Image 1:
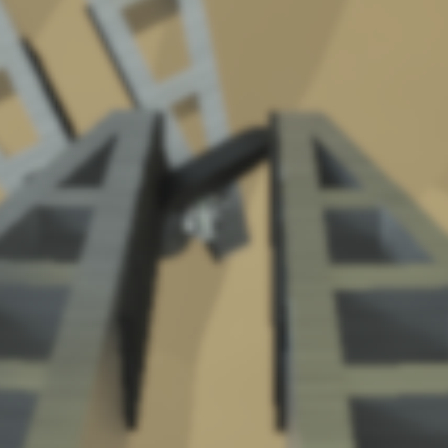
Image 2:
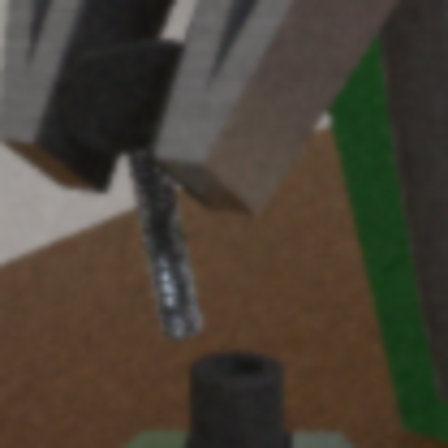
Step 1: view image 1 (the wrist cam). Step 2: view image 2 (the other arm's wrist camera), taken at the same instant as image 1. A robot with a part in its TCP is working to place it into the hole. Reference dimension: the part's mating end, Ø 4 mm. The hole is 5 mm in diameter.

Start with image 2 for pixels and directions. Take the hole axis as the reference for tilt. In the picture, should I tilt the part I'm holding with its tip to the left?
Yes
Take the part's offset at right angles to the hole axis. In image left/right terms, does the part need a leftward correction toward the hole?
No
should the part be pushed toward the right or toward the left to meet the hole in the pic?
toward the right
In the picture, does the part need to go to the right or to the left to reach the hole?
It needs to go to the right.
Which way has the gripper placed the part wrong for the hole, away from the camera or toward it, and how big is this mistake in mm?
Away from the camera, 4.8 mm.
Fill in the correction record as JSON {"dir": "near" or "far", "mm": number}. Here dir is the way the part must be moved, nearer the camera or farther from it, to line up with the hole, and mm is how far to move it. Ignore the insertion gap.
{"dir": "near", "mm": 4.8}
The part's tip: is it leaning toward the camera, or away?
away
